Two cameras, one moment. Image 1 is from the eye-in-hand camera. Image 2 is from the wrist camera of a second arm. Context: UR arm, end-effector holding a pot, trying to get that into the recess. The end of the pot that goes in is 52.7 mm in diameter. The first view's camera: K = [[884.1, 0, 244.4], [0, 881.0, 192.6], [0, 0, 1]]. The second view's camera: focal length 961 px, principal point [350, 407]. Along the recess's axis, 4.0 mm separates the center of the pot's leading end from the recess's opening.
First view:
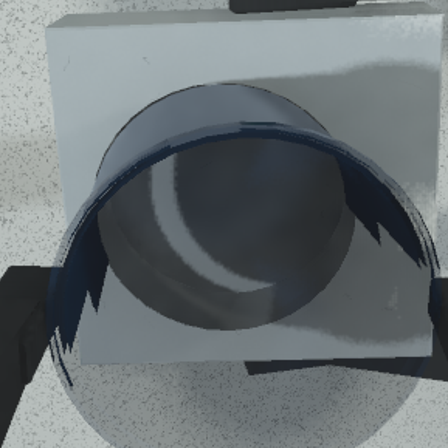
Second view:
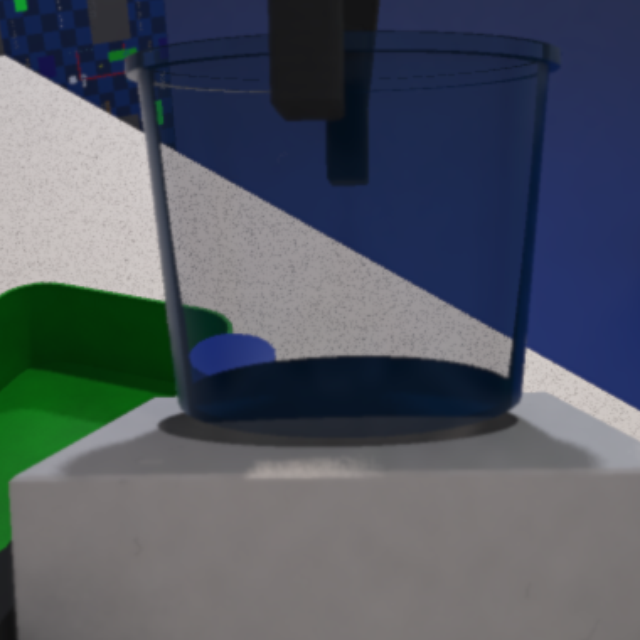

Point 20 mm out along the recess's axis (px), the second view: [336, 288]
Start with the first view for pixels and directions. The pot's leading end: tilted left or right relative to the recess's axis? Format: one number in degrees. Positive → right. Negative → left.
-7
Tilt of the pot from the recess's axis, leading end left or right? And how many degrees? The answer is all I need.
7° left
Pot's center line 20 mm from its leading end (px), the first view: [231, 247]
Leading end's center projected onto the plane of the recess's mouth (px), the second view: [350, 418]
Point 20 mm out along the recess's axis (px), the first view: [220, 248]
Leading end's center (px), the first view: [222, 210]
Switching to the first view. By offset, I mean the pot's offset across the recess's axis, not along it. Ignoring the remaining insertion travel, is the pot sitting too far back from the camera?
No.
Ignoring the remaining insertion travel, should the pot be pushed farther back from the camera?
Yes.
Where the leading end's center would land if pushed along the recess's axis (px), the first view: [223, 204]
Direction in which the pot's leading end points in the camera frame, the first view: [-0.10, -0.32, 0.94]
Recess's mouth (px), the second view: [338, 418]
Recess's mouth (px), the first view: [224, 212]
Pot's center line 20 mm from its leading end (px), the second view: [347, 262]
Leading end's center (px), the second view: [350, 392]
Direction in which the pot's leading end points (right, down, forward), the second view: [0.02, 0.97, 0.24]
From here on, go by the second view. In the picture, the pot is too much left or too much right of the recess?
Too much right
